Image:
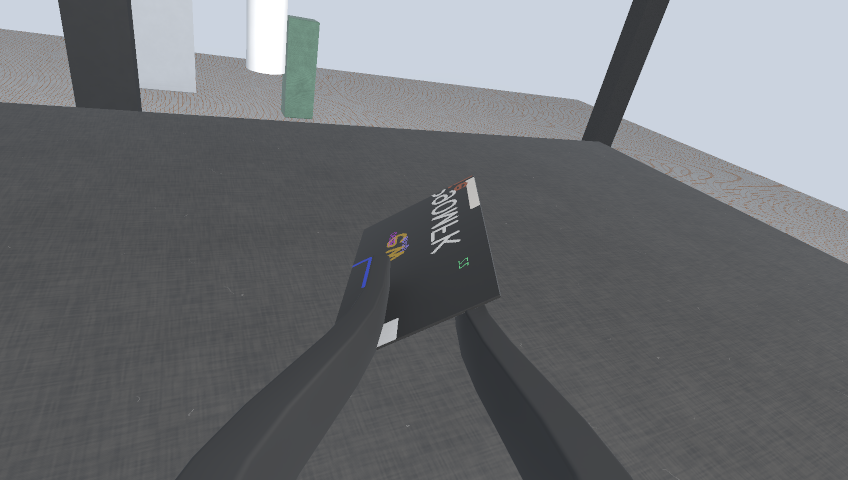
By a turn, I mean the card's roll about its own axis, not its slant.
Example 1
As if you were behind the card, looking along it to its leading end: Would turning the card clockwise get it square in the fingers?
Yes
